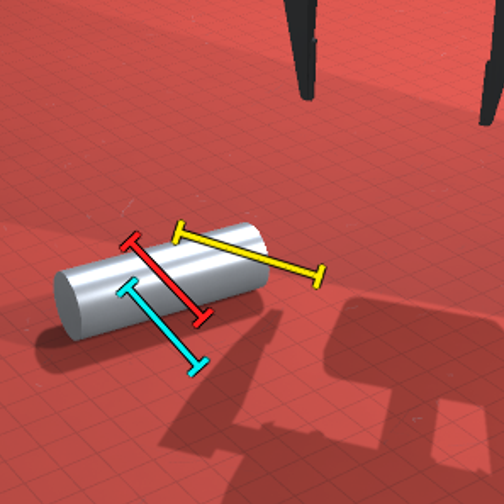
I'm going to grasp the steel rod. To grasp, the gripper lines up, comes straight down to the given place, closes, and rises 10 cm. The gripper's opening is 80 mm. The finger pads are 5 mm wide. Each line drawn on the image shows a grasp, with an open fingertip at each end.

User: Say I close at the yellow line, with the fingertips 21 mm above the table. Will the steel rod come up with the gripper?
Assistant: No.
